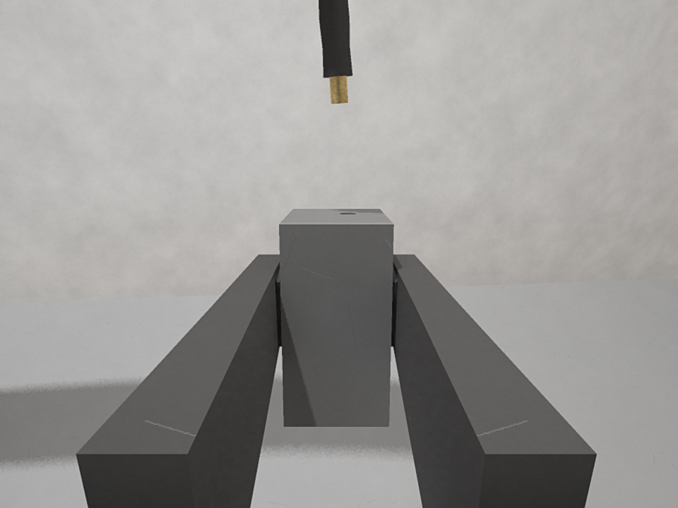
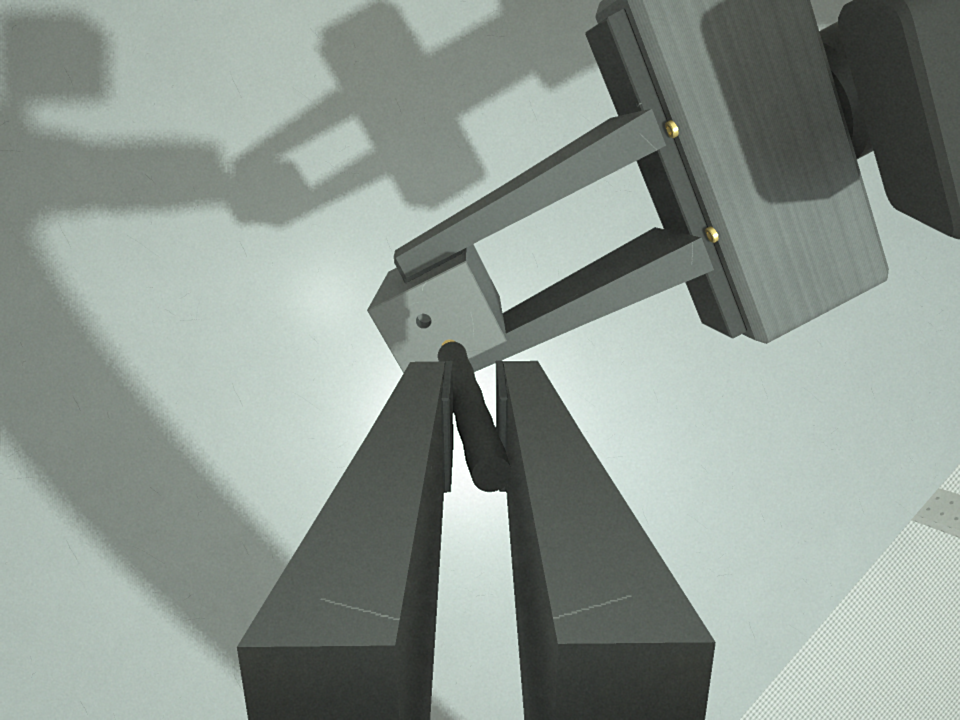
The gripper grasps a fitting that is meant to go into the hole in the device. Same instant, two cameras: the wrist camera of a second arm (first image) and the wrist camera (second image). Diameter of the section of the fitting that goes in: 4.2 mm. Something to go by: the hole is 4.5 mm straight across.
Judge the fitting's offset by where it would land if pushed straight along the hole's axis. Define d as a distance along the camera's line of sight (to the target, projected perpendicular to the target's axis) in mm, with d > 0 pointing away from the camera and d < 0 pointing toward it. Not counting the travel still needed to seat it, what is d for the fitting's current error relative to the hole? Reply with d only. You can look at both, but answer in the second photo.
-3.1
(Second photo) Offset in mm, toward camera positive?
3.1 mm
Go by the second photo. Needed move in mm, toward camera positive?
-3.1 mm
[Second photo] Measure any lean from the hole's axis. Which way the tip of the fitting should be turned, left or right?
It should be turned to the right.
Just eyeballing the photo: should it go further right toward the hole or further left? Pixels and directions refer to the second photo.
It should go further left.
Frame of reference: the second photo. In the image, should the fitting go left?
Yes
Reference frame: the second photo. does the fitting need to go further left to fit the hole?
yes
